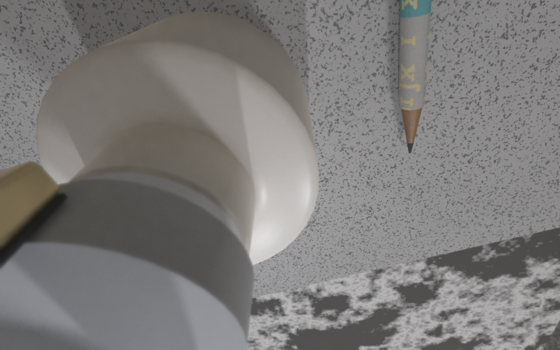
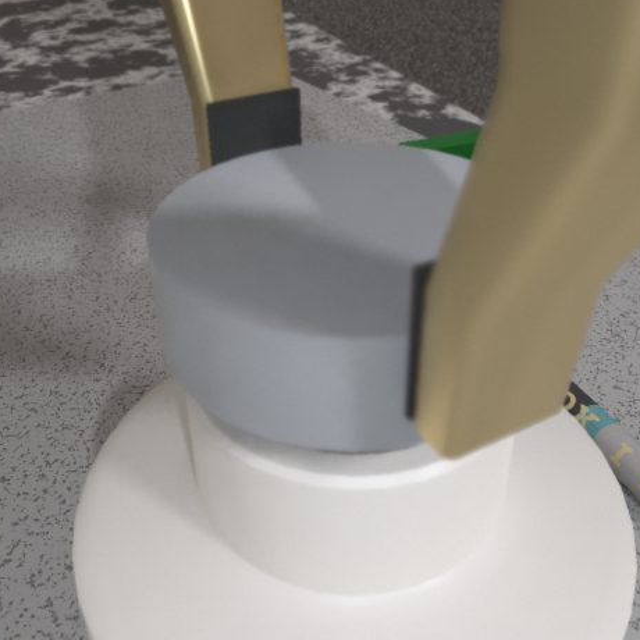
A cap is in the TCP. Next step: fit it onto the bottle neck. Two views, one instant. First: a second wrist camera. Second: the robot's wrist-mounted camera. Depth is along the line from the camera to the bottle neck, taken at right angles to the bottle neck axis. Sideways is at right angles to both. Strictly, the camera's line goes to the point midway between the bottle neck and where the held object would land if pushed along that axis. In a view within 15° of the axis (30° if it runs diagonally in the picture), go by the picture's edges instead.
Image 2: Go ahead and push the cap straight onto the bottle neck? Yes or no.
Yes. It's lined up and straight, so guide it straight on.
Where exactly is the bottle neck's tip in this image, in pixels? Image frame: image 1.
(152,249)
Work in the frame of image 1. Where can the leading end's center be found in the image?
(140,270)
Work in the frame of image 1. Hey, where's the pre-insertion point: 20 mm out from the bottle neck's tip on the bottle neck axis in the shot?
(112,334)
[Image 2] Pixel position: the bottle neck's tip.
(350,353)
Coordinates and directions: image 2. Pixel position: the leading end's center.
(349,314)
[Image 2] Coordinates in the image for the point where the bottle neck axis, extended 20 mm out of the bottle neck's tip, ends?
(351,223)
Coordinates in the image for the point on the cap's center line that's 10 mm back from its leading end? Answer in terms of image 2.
(349,249)
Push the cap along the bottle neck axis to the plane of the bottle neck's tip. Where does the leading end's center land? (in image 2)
(348,352)
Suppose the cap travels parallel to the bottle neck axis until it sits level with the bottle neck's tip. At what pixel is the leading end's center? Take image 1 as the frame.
(151,248)
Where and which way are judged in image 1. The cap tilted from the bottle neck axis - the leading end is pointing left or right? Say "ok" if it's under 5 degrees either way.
ok
